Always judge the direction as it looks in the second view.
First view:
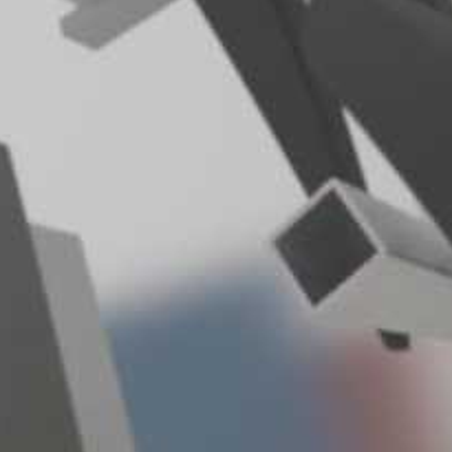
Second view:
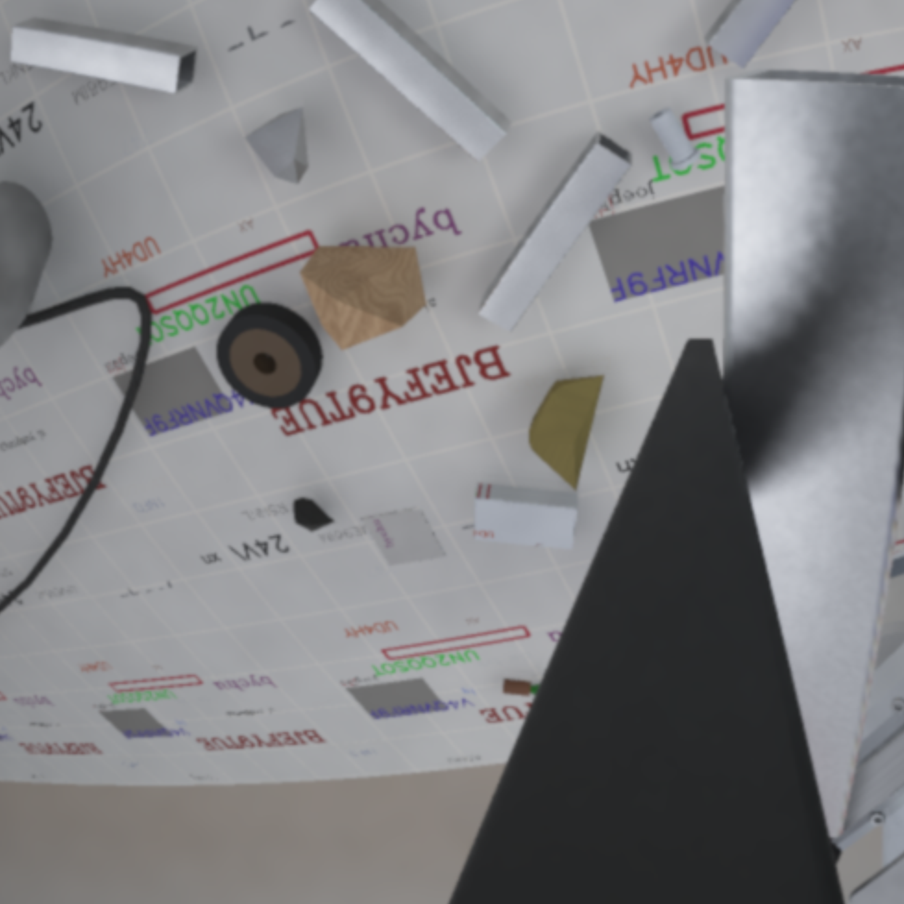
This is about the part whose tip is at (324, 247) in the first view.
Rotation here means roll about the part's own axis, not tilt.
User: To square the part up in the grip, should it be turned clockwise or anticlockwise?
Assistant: Anticlockwise
